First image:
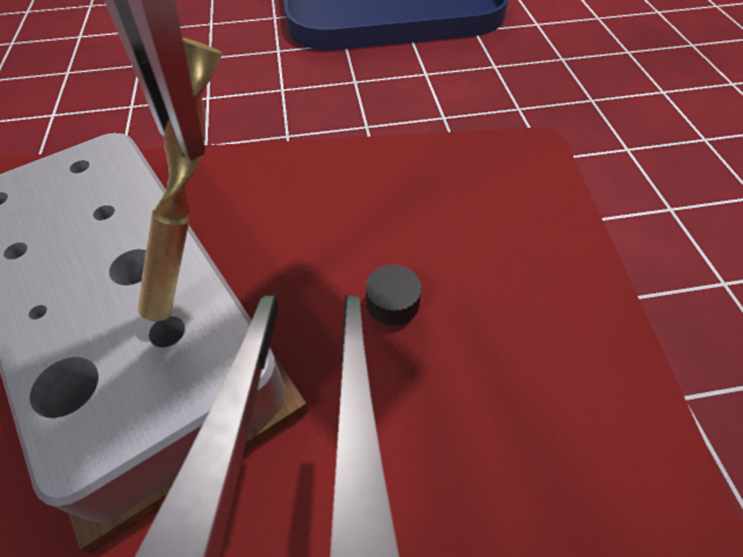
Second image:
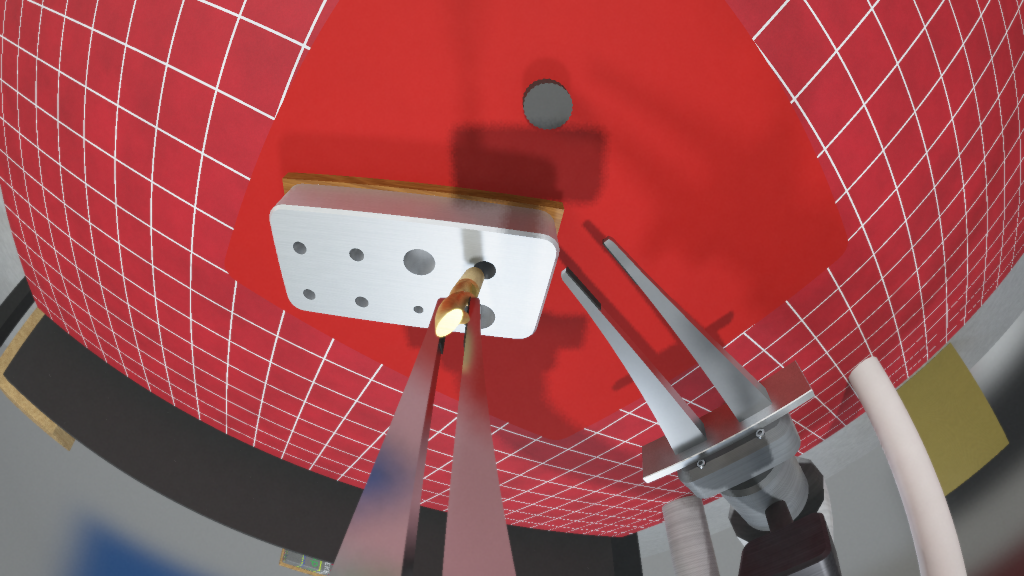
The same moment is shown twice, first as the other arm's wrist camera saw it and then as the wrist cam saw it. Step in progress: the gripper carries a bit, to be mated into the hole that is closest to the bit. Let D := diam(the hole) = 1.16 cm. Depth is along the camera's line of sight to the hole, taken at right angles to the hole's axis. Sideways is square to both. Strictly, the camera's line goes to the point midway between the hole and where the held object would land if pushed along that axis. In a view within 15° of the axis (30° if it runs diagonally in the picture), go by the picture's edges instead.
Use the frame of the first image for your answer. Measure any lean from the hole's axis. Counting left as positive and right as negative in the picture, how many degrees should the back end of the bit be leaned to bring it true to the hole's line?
30°

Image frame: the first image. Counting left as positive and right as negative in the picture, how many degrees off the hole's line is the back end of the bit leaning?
-30°

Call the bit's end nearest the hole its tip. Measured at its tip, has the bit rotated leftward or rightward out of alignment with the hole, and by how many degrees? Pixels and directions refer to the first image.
Leftward, 30°

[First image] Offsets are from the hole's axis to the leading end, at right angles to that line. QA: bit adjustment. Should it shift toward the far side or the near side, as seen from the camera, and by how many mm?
Near side, 4.7 mm

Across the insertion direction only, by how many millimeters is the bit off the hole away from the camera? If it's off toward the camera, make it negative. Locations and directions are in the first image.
+4.7 mm

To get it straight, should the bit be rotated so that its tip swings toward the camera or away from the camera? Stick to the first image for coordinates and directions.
Away from the camera
